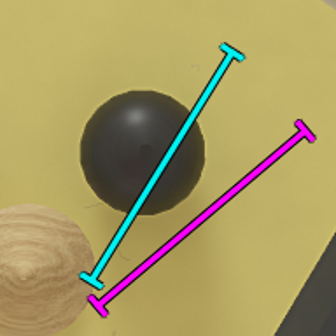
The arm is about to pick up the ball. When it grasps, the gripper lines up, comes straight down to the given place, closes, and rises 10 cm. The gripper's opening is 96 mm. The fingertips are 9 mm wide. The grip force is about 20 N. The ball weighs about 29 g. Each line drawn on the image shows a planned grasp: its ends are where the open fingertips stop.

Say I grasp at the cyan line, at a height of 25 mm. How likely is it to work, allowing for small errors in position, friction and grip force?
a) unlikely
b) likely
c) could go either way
b
